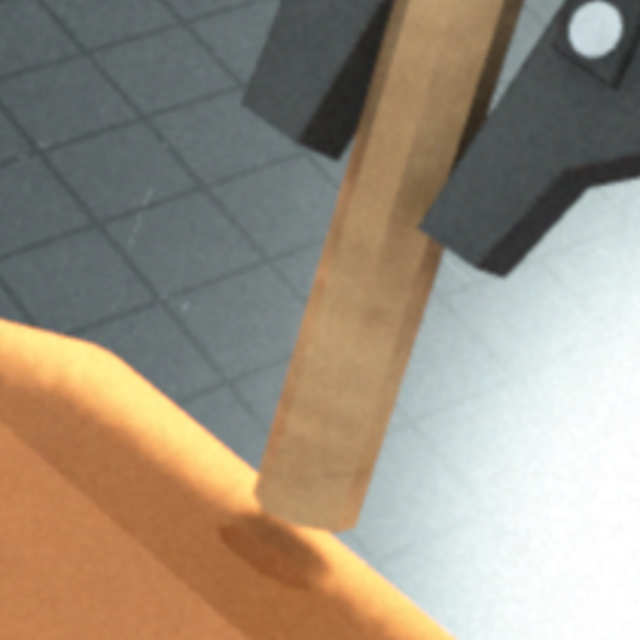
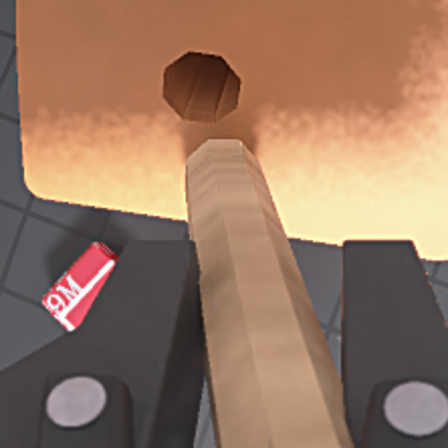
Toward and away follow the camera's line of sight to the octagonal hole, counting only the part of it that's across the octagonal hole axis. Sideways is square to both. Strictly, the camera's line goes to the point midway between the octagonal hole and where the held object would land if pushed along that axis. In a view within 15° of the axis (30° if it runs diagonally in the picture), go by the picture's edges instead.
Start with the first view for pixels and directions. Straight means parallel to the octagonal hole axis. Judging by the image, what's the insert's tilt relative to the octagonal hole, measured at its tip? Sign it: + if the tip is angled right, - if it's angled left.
15.6°

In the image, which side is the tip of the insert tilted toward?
Right

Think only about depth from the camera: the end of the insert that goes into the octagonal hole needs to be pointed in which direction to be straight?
Toward the camera

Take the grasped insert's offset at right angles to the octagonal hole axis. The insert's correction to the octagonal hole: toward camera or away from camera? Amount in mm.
Toward camera, 12.6 mm.

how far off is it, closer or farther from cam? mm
farther, 12.6 mm

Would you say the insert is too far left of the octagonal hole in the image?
No
